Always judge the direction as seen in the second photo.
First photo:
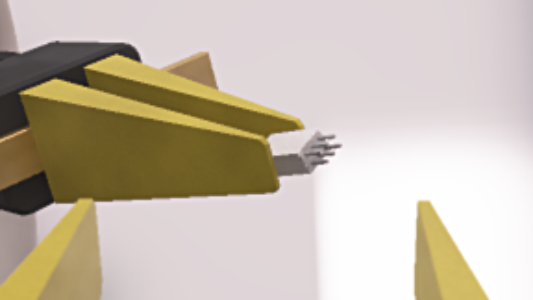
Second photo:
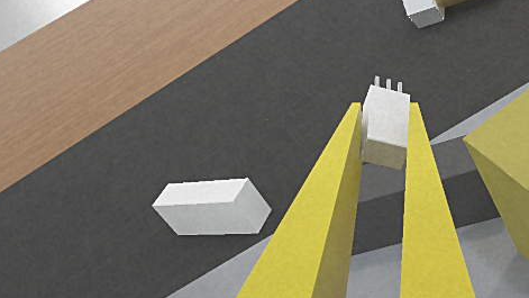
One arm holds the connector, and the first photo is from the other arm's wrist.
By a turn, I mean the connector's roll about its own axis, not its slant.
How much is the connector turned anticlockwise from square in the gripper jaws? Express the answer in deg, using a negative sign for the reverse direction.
-19
